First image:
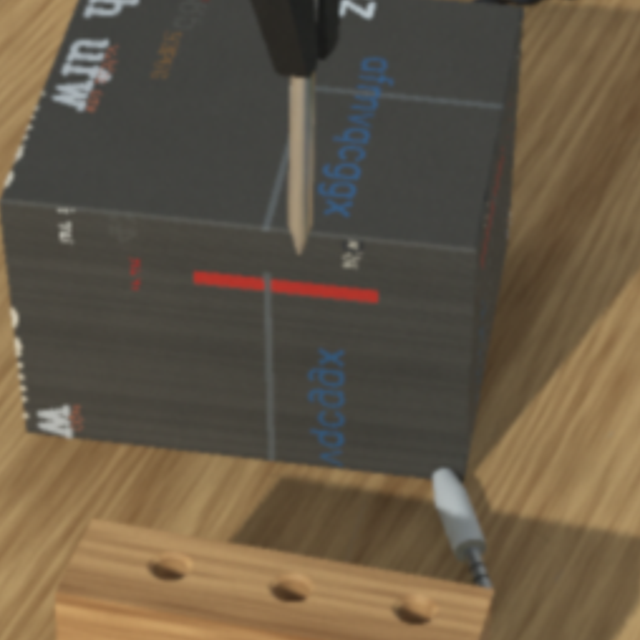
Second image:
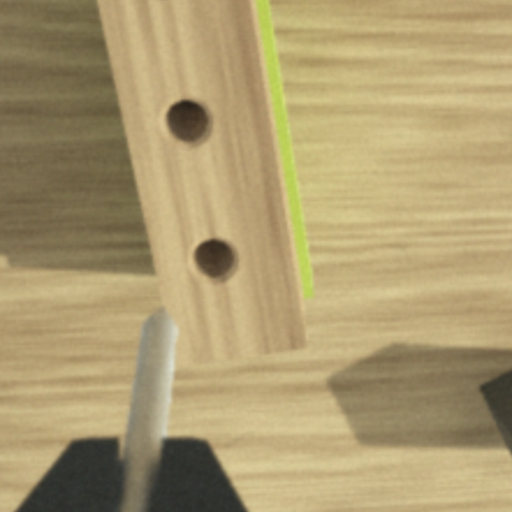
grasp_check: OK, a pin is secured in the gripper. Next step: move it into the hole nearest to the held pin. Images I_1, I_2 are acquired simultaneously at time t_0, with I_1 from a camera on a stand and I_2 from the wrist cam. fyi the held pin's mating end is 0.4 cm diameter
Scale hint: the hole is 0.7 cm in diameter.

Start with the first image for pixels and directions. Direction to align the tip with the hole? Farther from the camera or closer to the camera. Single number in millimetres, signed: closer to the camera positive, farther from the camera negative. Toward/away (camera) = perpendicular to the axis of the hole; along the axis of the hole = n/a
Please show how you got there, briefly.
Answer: The first image: tip at (299, 254), hole at (291, 587)
The second image: tip at (162, 308), hole at (186, 122)
Let g be the gap along the axis, d the offset away from the first image's camera, and s the offset to the right in the first image
s ≈ -0.4 mm
In the first image it looks 56.8 mm out along the axis: 0.77 g + 0.64 d = 56.8
In the second image it looks 0.1 mm across the axis (right is positive): -0.85 d - 0.52 s = 0.1
Solving: g = 73.7 mm, d = 0.1 mm
Final answer: 0.1
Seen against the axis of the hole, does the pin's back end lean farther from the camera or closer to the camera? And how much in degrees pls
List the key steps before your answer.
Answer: If it were straight, the pin would be seen about 58° from end-on
It's seen about 58° from end-on
Its back end leans 58 - 58 = 0°
Final answer: 0°
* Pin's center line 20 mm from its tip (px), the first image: (301, 150)
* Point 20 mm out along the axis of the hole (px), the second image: (181, 161)
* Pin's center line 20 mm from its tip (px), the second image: (152, 386)
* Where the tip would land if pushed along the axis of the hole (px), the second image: (186, 125)
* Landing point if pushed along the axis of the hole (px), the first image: (289, 587)
